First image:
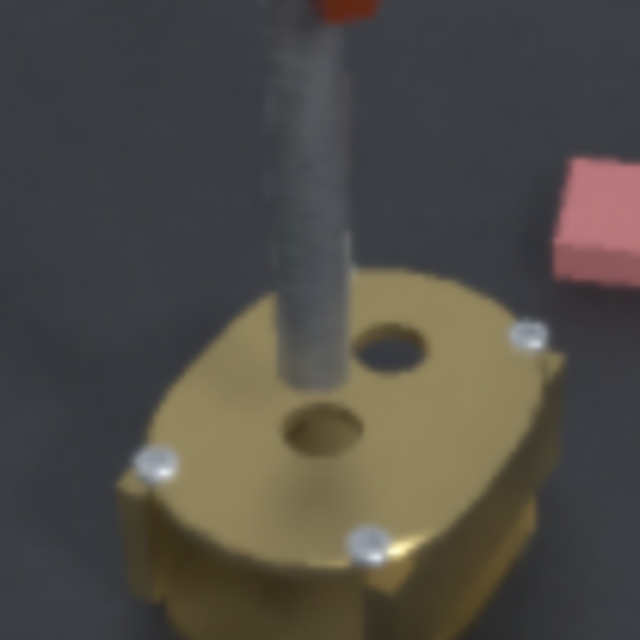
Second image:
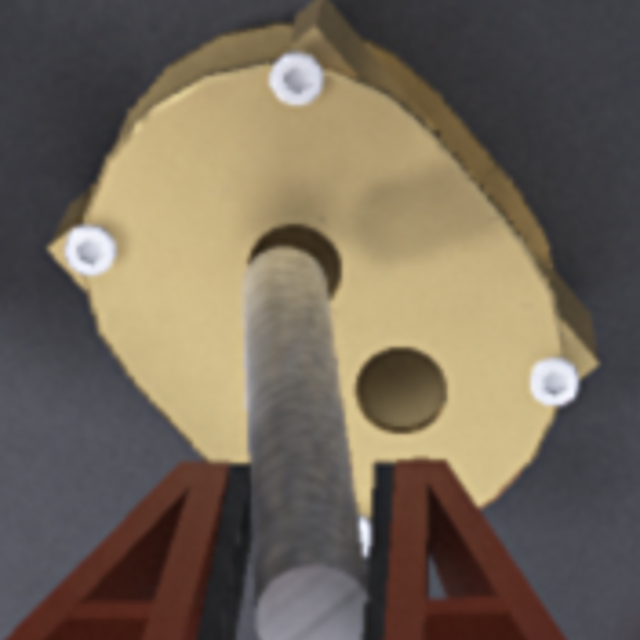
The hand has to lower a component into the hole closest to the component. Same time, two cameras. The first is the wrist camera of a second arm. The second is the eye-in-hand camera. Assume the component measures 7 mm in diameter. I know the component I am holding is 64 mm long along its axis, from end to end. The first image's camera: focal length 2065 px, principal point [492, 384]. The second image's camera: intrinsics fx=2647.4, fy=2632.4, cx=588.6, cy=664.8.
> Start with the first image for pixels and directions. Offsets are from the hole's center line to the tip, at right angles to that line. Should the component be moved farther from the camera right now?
Yes
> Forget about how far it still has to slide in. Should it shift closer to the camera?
No
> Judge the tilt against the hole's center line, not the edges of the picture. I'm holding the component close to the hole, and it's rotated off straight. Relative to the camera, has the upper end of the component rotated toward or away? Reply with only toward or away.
away
